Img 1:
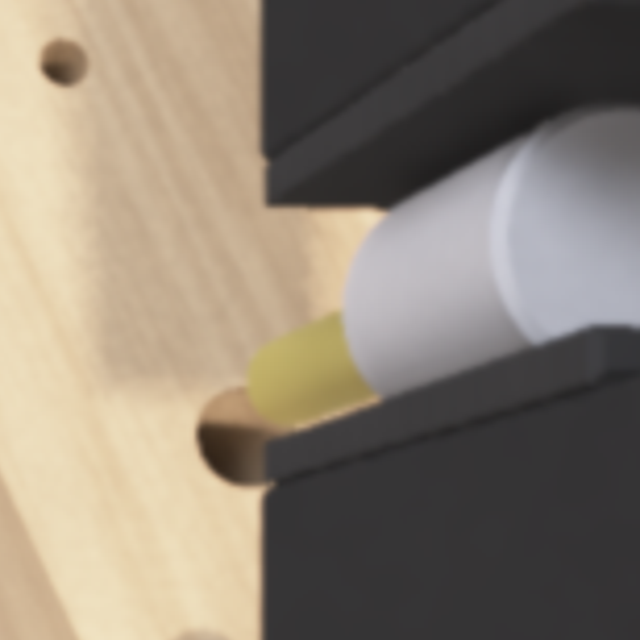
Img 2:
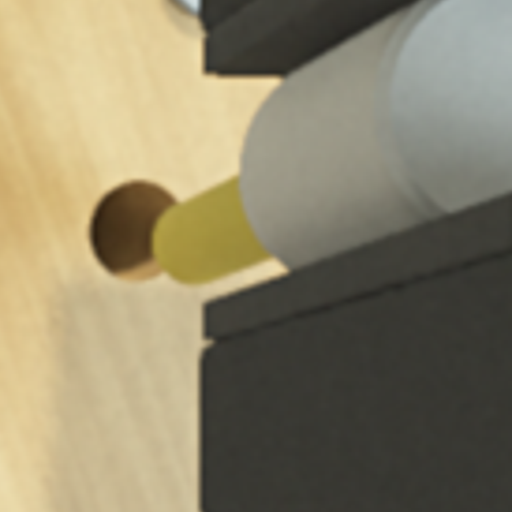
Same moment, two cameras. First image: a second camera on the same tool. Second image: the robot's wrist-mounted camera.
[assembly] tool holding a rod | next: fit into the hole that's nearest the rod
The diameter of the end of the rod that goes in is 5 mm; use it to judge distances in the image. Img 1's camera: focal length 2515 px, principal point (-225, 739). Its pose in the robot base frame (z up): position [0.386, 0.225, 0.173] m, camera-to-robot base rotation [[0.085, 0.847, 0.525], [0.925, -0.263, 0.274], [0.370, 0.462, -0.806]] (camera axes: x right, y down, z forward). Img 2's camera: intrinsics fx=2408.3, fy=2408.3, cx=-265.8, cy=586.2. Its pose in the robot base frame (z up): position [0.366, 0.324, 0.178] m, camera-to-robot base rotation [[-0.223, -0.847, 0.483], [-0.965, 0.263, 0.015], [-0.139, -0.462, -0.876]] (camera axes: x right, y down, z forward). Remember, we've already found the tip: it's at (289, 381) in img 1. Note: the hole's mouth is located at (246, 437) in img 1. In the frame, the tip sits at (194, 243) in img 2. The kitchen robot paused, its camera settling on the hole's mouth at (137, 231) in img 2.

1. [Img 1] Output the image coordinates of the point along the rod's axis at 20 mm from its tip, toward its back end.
(429, 323)

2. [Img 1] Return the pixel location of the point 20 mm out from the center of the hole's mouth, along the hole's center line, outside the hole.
(366, 323)

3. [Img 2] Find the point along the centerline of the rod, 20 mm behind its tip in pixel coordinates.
(323, 187)

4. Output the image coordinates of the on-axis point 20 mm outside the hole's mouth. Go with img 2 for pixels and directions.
(249, 244)

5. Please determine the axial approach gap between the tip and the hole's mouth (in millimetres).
9 mm

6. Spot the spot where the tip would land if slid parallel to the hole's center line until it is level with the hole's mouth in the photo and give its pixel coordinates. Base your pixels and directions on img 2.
(145, 237)

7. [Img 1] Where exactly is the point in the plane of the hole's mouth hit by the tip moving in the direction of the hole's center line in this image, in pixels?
(238, 431)

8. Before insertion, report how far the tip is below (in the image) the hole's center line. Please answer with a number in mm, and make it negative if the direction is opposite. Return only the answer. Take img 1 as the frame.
0

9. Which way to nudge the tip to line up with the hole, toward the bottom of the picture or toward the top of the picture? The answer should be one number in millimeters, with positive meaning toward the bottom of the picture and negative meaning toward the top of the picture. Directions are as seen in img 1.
0

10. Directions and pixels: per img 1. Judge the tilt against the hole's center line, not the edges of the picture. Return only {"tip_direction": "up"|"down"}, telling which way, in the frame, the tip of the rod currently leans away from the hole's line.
{"tip_direction": "up"}

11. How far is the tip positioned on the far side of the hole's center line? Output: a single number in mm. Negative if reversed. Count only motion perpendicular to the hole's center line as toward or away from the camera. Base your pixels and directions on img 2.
+1

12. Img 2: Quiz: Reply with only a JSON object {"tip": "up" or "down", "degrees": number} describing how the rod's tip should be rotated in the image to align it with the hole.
{"tip": "up", "degrees": 10.3}

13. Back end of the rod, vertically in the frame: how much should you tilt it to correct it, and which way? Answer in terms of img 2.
10.3°, down
